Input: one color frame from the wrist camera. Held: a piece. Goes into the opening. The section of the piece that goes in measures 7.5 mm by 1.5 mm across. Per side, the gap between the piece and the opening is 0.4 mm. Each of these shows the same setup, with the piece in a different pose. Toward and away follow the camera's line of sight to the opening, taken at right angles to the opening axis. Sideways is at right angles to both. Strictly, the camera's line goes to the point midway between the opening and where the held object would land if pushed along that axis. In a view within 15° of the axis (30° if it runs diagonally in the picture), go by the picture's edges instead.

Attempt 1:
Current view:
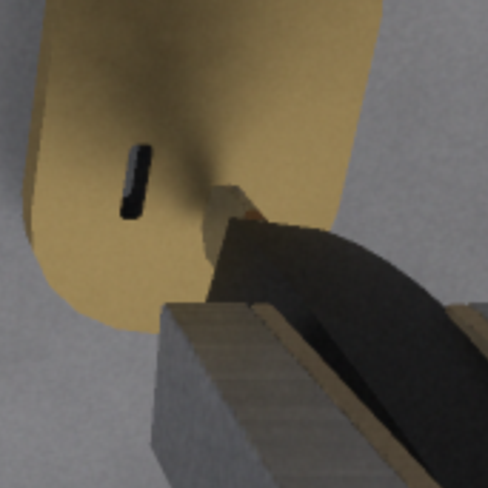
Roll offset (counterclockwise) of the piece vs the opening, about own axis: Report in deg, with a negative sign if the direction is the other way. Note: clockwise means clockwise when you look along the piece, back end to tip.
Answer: -9
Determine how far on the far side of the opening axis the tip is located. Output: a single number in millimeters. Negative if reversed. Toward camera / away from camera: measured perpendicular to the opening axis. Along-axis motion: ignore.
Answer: 5.6
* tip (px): [211, 207]
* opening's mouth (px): [136, 182]
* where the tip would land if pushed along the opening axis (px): [208, 202]

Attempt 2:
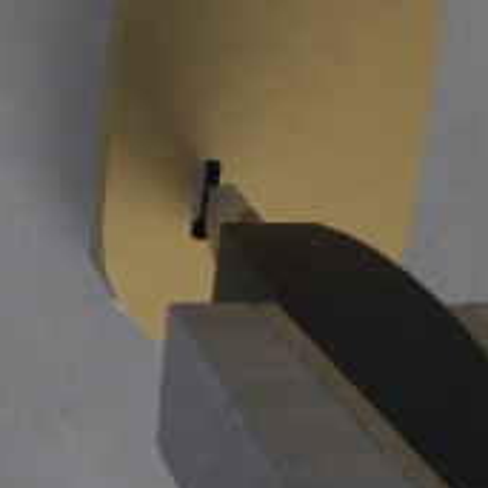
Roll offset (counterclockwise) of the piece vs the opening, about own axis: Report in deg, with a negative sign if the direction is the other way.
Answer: 0
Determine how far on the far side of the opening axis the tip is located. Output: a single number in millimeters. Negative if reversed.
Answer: 0.0
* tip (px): [211, 207]
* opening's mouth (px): [205, 199]
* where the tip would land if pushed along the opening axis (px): [205, 199]

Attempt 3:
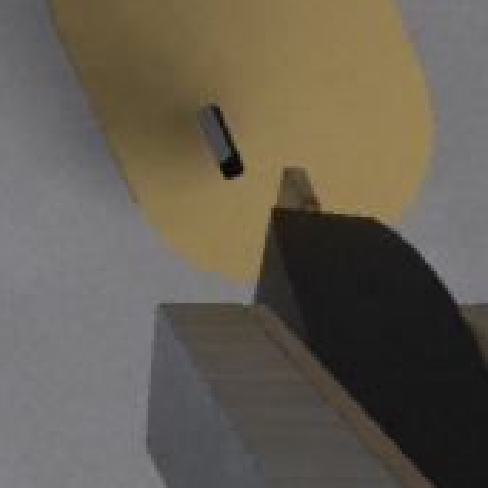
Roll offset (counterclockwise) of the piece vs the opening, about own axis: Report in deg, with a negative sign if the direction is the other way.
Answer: -29
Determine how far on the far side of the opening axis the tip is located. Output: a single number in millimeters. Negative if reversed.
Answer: 3.8
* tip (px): [283, 188]
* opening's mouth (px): [220, 141]
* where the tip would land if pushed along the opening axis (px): [257, 158]

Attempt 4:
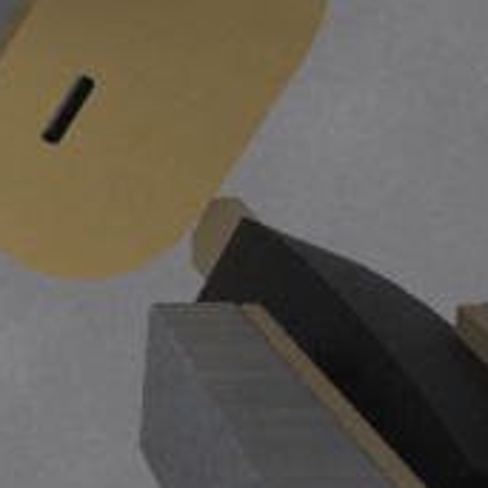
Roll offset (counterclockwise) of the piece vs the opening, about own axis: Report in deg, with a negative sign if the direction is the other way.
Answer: 6
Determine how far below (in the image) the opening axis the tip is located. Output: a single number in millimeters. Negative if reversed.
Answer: 2.9
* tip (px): [204, 219]
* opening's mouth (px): [68, 110]
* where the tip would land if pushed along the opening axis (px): [119, 135]

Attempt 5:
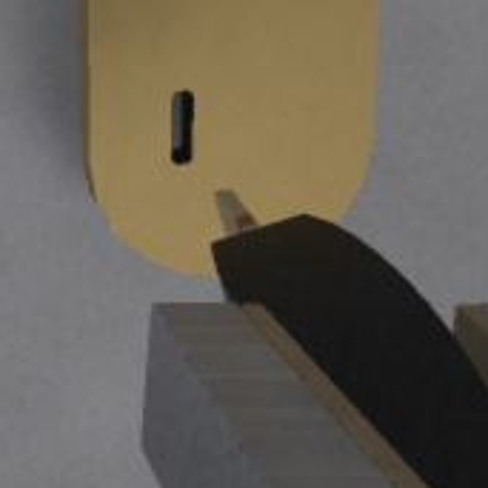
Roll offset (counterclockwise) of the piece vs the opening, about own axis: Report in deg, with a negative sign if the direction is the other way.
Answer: 15
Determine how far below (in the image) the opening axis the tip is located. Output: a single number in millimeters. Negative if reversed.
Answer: 1.2
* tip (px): [223, 211]
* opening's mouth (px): [182, 127]
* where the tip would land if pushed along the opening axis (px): [168, 138]

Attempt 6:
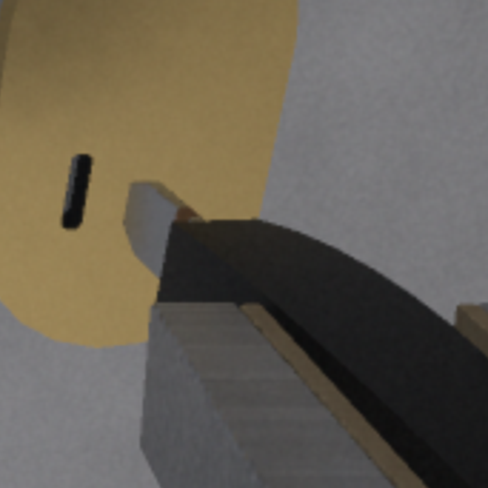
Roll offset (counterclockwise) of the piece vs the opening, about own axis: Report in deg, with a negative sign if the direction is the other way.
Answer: 0
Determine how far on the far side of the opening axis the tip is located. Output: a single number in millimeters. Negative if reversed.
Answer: -3.1
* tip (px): [130, 203]
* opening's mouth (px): [76, 192]
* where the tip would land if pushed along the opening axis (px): [86, 150]

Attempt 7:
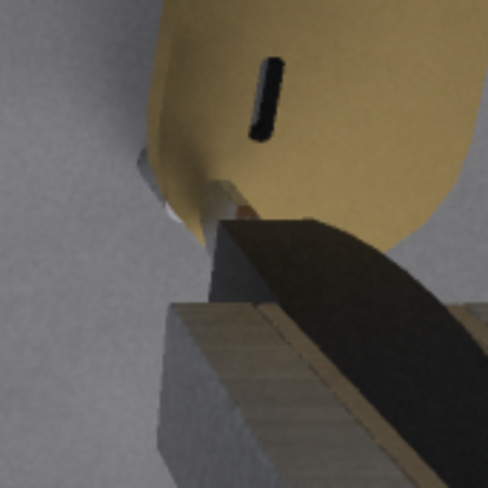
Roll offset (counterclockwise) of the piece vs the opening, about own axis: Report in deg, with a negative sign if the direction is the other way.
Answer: 2
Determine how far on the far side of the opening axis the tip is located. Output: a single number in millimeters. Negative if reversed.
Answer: 4.5
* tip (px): [207, 202]
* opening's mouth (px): [266, 100]
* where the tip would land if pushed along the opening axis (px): [206, 201]

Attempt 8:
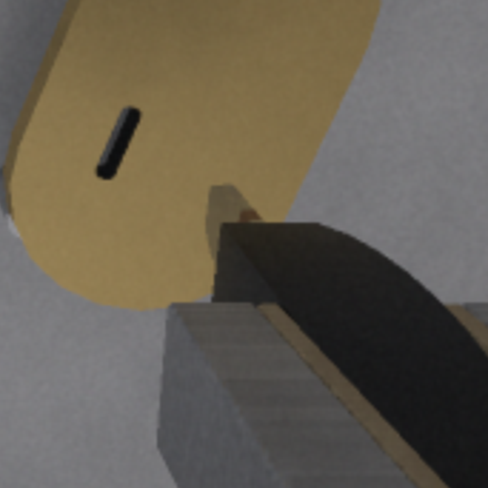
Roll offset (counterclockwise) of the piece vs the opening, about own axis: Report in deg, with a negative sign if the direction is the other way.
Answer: 18
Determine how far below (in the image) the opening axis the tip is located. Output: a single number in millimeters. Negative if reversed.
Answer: -0.1
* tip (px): [211, 207]
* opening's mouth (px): [118, 143]
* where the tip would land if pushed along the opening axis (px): [164, 142]
